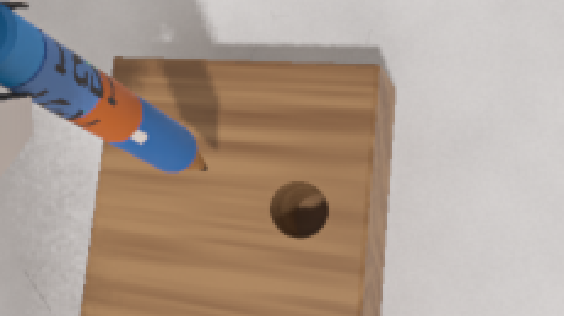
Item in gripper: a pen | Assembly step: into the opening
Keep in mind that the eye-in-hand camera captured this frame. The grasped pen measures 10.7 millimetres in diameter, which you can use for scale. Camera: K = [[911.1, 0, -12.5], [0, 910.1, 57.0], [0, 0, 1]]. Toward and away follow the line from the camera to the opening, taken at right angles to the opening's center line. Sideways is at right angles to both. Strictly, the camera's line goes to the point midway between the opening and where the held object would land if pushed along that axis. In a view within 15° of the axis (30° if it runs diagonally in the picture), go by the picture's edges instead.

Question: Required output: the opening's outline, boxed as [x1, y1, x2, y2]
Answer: [269, 181, 328, 238]
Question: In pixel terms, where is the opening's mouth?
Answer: (298, 209)
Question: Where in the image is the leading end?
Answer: (206, 168)
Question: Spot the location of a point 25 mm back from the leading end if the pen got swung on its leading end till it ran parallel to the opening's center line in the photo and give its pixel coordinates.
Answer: (169, 151)
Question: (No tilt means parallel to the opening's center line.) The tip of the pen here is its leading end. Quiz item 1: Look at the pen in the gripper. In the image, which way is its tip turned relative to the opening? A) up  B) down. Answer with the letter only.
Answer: B
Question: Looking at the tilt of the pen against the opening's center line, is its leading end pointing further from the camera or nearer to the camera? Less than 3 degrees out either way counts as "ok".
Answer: ok
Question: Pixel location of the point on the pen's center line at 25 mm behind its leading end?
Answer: (169, 146)
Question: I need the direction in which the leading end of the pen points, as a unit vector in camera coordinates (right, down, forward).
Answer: [0.51, 0.29, 0.81]
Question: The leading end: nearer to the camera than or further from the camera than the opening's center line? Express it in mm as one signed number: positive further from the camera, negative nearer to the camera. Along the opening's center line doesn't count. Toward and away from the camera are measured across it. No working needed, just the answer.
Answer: +19
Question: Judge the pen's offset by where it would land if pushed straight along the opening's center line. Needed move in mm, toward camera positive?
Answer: 19 mm
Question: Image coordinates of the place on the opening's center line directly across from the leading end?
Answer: (279, 201)
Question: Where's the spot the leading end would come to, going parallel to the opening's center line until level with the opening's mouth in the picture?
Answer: (228, 179)
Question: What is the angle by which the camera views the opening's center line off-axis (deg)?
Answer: 14
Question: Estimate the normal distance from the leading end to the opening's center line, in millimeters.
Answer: 19
